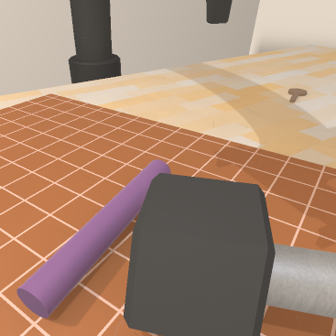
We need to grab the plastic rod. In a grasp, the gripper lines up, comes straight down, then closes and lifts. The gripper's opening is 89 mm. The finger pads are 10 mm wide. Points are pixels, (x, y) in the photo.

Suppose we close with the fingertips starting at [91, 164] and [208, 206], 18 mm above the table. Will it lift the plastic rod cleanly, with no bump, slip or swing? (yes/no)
no
